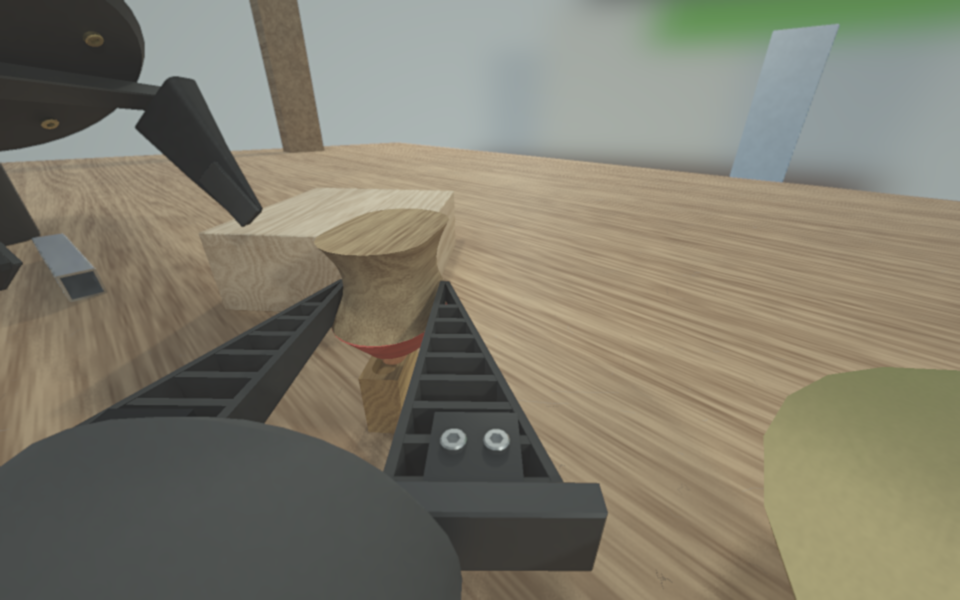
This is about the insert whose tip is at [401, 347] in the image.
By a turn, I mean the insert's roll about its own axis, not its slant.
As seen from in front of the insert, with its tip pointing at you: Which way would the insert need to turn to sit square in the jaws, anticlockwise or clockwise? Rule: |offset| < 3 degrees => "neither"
clockwise
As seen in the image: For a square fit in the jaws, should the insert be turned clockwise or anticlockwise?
anticlockwise
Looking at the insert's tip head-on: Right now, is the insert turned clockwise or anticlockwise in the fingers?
anticlockwise
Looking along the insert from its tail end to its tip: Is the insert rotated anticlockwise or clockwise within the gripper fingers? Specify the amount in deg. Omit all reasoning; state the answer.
clockwise, 11.6 degrees
